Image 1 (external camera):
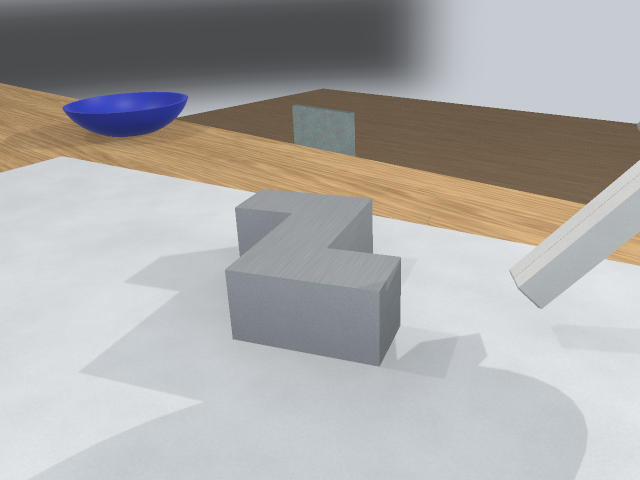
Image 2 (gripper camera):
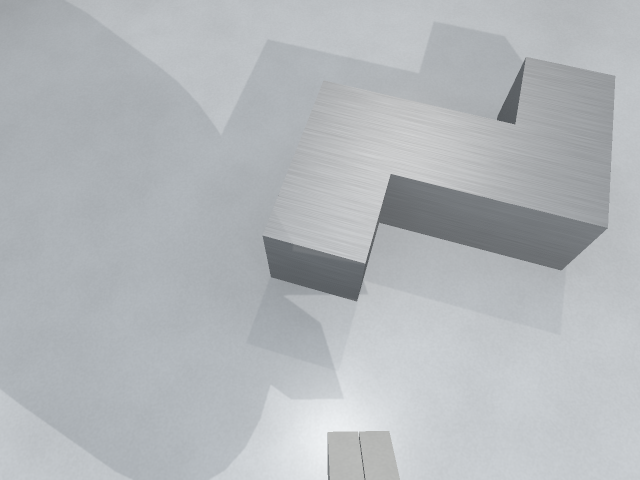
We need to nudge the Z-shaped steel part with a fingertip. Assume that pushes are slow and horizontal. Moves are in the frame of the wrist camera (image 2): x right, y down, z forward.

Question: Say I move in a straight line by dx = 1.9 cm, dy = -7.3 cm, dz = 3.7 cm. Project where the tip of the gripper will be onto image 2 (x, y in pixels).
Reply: (409, 161)

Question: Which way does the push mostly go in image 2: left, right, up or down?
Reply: up

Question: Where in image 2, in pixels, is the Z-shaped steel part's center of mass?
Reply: (443, 176)

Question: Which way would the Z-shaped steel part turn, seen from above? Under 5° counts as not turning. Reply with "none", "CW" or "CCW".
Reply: CW

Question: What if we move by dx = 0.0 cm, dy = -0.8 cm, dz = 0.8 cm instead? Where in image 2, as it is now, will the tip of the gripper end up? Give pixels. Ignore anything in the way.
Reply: (355, 402)

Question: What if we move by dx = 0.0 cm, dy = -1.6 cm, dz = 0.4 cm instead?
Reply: (356, 378)

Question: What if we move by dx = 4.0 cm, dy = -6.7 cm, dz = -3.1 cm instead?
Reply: (606, 134)

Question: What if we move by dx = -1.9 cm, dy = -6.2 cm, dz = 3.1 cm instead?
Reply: (286, 196)
